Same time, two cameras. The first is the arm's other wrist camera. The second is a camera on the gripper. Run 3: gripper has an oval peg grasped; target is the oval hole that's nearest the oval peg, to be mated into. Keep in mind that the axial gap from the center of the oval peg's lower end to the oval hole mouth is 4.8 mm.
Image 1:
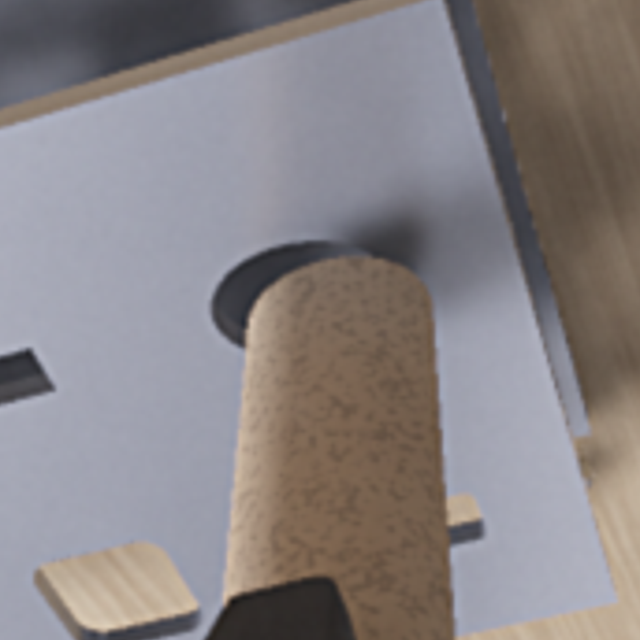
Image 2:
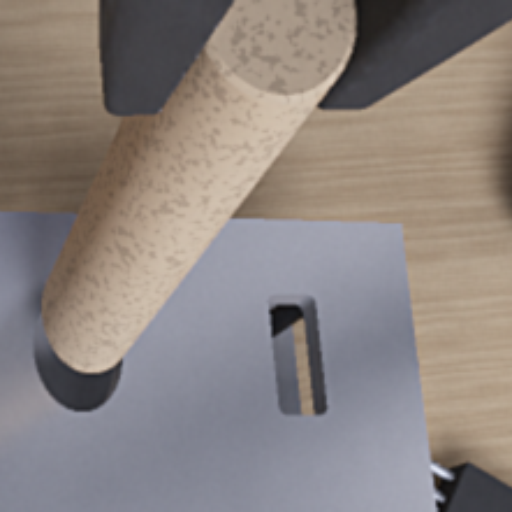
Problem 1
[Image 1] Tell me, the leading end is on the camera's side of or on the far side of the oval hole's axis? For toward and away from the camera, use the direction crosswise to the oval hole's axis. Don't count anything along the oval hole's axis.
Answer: camera's side
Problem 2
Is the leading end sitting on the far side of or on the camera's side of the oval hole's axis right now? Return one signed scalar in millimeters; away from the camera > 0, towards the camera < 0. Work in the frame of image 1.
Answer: -1.4
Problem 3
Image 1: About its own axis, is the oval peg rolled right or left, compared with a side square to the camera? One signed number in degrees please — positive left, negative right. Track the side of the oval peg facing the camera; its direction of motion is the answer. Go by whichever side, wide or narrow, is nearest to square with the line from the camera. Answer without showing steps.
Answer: 18
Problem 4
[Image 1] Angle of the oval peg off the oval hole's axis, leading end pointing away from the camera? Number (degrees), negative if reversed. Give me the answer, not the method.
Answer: 7
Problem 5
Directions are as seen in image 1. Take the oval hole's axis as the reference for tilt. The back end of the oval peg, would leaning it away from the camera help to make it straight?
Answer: Yes
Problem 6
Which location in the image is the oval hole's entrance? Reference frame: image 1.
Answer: [300, 301]
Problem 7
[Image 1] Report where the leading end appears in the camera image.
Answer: [340, 319]
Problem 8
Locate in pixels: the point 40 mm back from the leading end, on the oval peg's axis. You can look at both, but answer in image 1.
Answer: [337, 565]
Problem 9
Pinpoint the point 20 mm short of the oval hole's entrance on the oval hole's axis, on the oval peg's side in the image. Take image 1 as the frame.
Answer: [299, 428]
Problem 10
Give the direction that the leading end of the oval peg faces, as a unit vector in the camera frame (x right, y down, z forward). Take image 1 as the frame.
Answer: [-0.02, -0.69, 0.72]
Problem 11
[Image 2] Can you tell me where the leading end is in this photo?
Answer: [87, 313]
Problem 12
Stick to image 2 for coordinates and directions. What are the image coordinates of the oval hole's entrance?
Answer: [78, 351]
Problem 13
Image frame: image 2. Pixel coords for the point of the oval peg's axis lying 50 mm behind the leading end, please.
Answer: [208, 113]
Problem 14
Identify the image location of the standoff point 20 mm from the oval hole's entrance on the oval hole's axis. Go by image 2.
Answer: [131, 300]
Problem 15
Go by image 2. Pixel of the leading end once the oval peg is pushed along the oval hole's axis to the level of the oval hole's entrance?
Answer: [76, 325]
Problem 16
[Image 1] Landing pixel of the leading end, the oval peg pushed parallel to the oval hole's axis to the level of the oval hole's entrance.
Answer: [340, 290]
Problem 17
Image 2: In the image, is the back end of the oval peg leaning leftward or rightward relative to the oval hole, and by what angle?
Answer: Leftward, 7°
